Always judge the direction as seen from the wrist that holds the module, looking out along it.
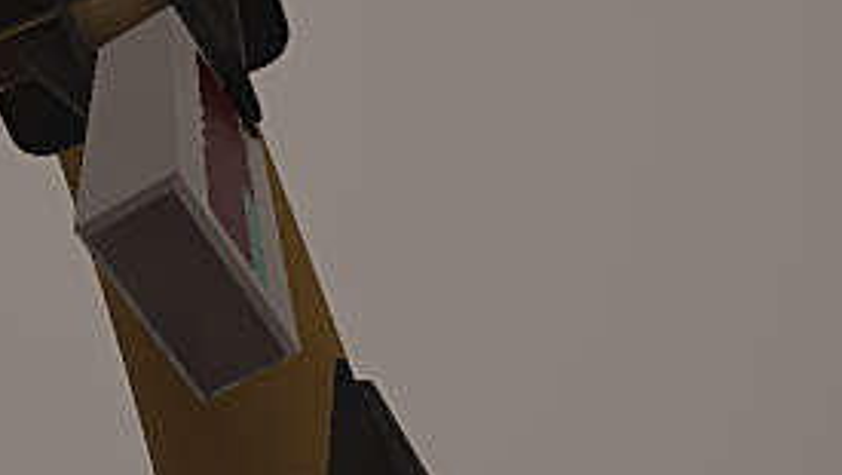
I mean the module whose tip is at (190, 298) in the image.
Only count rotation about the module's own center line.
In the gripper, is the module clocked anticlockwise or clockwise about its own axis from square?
Clockwise
